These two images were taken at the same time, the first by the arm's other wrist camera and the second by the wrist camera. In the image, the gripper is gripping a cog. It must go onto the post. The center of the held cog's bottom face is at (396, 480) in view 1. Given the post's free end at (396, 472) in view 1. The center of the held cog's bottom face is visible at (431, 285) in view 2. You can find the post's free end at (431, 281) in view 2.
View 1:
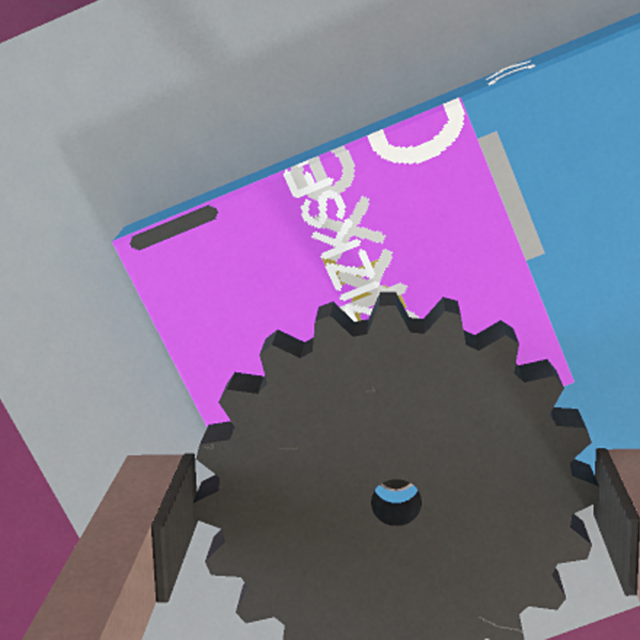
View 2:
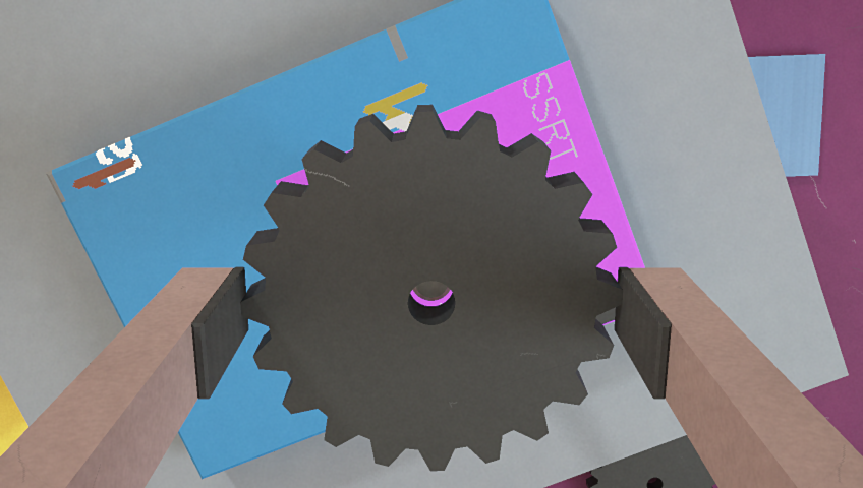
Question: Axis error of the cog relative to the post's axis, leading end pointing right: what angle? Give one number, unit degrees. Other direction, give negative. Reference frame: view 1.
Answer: 0
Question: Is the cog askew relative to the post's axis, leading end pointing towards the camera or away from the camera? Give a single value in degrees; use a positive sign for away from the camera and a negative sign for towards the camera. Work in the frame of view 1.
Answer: 4
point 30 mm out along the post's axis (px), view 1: (396, 598)
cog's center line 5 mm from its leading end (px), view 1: (396, 495)
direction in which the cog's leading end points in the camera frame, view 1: [-0.01, -0.24, 0.97]
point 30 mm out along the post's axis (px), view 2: (432, 352)
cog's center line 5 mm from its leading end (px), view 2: (431, 297)
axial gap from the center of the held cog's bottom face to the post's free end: 2 mm
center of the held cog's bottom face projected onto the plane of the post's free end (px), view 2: (431, 281)
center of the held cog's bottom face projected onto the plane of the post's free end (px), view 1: (396, 473)
